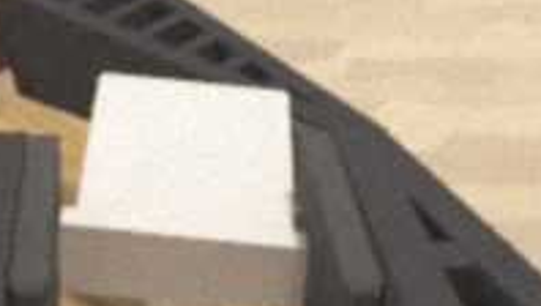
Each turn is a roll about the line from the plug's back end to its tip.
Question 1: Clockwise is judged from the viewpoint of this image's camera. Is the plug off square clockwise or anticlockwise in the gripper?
clockwise
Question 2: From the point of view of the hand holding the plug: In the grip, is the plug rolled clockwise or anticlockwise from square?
clockwise
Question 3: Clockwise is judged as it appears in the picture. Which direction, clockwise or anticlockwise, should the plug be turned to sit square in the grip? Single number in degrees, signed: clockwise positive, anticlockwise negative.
-4
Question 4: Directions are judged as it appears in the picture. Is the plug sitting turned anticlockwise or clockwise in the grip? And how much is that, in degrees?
4° clockwise
